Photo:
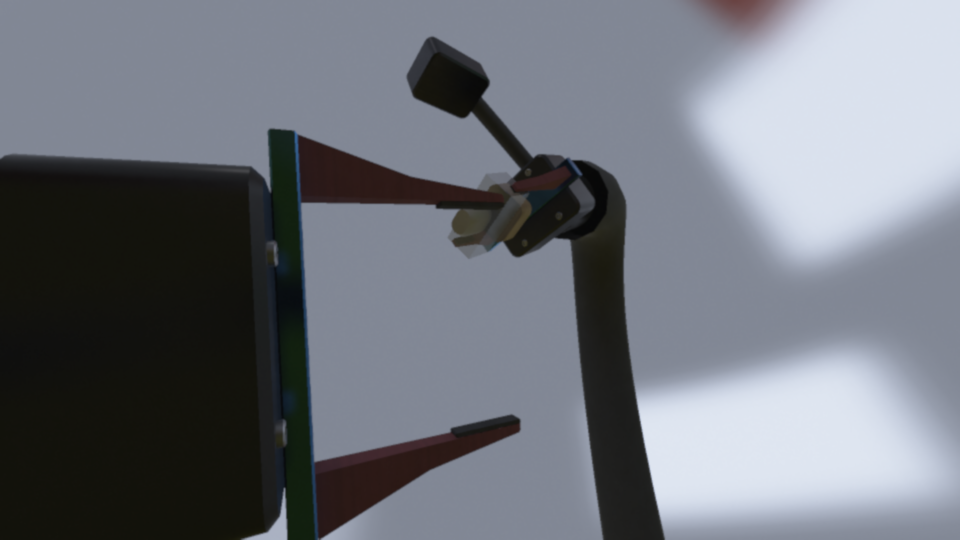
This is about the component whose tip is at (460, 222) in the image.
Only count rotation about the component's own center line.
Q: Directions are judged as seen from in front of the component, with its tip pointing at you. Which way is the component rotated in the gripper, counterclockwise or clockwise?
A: counterclockwise
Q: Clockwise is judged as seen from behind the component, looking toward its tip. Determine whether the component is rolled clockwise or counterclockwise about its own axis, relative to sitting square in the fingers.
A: clockwise
